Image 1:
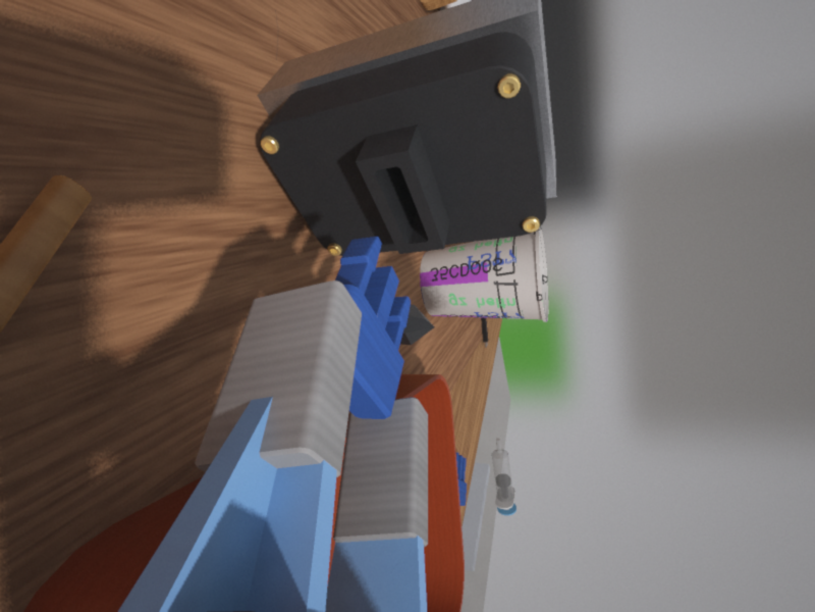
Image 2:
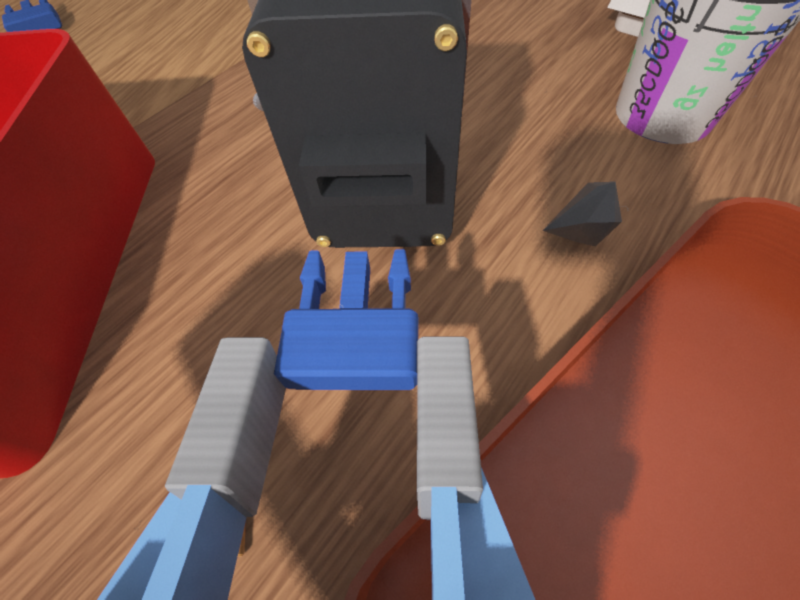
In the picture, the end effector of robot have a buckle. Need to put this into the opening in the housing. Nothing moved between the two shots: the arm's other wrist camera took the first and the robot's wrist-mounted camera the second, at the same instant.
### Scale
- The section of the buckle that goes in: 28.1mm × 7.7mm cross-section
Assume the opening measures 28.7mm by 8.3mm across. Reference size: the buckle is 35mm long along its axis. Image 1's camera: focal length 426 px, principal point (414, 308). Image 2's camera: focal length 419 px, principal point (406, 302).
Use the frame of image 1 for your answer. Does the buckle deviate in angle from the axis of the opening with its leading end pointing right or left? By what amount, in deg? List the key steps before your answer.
Leading end at (382, 273)
20 mm back along its center line: (363, 333)
If it were straight, that would be at (363, 333)
The difference has a component of 0.5 px left
At about 4.17 px/mm, that's 0.5 / 4.17 = 0.1 mm
Its tail end leans asin(0.1 / 20) = 0° that way
Final answer: 0 degrees
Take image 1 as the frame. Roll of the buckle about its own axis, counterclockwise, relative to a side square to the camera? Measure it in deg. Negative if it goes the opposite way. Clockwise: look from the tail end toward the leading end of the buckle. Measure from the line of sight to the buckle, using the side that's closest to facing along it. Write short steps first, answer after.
Across its leading end, its midline runs from (370, 274) to (396, 272)
Square to the camera, that would run from (369, 268) to (396, 277)
So it's rolled about 34° counterclockwise
Final answer: +34
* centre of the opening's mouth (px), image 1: (403, 208)
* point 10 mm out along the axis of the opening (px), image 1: (396, 230)
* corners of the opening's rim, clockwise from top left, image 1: (373, 171), (399, 165), (429, 241), (406, 244)
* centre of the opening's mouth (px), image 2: (365, 186)
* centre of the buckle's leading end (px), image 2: (358, 259)
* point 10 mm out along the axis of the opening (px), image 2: (363, 210)
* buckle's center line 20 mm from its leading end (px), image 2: (352, 325)
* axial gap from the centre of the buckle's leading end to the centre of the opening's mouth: 27.5 mm
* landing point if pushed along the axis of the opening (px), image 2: (365, 186)
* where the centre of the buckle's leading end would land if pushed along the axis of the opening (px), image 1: (403, 208)
